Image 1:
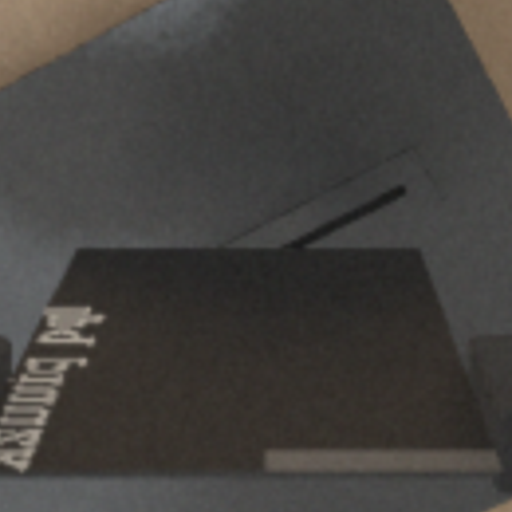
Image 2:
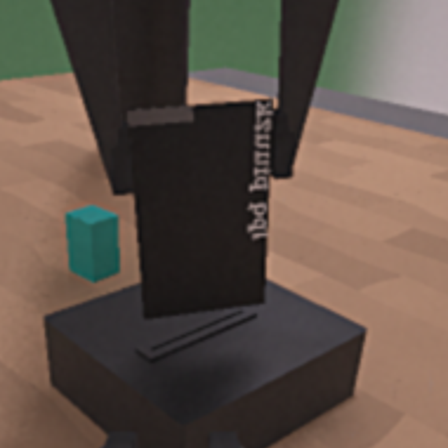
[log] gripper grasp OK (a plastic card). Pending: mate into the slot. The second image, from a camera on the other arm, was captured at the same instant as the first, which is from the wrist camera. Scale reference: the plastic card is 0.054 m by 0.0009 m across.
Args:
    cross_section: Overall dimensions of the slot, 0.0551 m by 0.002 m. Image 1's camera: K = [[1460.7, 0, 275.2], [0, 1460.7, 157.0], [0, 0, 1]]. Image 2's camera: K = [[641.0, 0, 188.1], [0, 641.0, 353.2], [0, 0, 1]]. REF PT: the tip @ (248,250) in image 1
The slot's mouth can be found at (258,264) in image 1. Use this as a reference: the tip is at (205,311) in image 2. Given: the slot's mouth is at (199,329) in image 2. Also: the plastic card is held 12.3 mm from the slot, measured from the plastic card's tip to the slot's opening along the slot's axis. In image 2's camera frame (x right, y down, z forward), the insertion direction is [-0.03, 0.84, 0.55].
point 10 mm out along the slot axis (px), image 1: (254,281)
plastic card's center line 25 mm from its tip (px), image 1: (245,296)
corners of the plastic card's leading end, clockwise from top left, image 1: (85,247), (410,247), (410,253), (86,253)
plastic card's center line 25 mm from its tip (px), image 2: (204,259)
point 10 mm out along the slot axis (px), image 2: (200,310)
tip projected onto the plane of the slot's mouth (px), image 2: (203,335)
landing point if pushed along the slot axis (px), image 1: (254,231)

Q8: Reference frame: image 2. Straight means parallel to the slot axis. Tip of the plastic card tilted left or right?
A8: Right

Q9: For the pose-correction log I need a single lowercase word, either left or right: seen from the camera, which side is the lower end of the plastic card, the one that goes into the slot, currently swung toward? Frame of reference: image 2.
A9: right

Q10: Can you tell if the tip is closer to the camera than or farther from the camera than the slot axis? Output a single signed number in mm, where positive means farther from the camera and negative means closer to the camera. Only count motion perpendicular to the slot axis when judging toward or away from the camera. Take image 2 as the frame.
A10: -5

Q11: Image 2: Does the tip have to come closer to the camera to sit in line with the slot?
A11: no

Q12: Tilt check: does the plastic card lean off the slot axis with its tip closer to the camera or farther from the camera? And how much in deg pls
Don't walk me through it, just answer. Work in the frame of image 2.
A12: 1 degree farther

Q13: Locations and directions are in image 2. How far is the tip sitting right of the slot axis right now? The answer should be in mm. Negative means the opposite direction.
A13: 2

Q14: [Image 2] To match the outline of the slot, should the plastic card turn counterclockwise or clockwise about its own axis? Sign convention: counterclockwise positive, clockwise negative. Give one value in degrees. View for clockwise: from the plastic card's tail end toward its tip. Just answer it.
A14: 29

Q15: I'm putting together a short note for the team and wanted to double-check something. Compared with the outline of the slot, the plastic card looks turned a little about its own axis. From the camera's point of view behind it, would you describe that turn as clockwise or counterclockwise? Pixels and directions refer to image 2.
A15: Clockwise

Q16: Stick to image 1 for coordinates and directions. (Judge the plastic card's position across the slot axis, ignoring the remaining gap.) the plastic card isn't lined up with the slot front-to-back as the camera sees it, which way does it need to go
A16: back, away from the camera
